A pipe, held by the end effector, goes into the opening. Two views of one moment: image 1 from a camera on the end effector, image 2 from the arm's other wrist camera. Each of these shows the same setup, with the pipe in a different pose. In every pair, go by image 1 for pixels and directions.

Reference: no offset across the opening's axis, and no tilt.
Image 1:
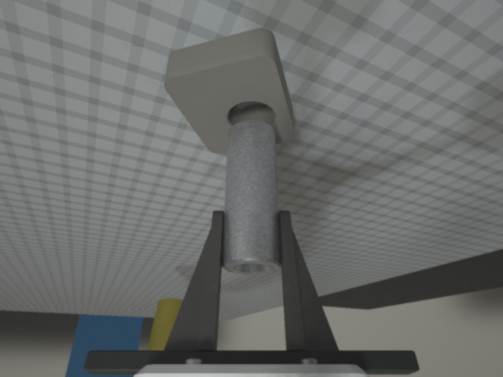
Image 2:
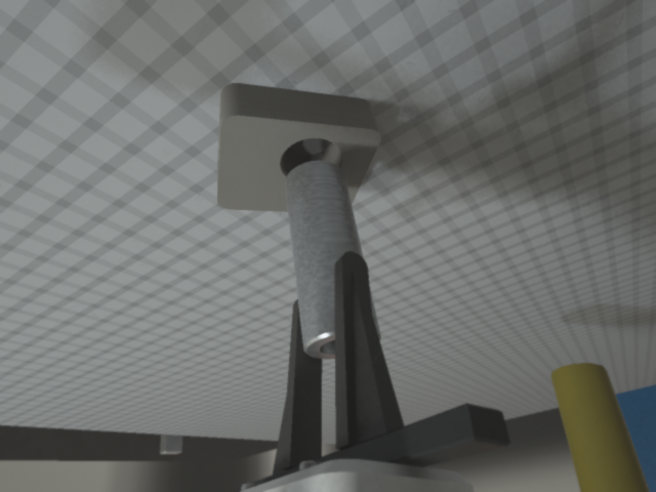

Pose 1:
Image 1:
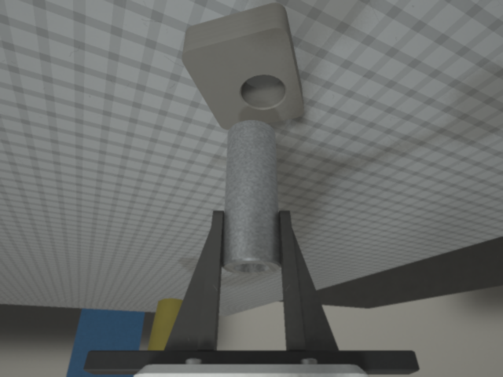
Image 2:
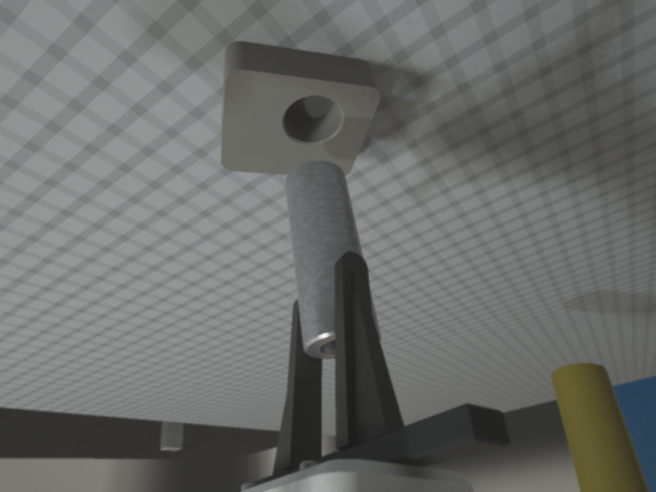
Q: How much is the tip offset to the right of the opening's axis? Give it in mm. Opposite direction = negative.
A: -6.6
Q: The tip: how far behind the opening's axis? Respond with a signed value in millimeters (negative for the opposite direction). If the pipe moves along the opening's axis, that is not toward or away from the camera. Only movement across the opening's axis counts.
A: +0.2
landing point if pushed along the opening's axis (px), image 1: [251, 93]
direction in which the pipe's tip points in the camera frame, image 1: [0.00, -0.88, 0.47]
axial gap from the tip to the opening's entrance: 29.4 mm

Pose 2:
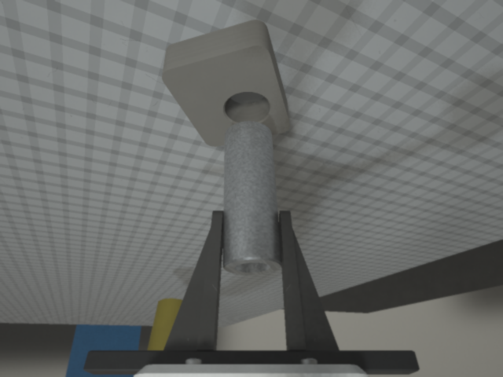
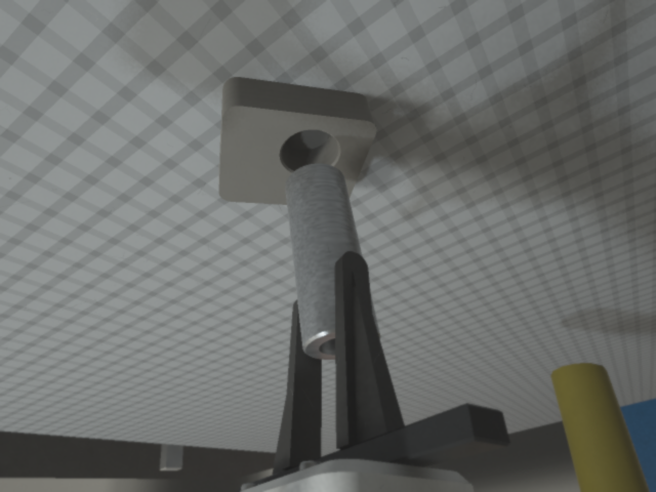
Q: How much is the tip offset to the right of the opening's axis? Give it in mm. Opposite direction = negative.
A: 0.0
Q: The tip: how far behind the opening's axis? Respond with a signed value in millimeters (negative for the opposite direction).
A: -0.1
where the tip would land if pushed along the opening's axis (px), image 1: [247, 109]
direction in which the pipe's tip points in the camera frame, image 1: [-0.03, -0.87, 0.49]
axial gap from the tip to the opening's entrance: 19.0 mm
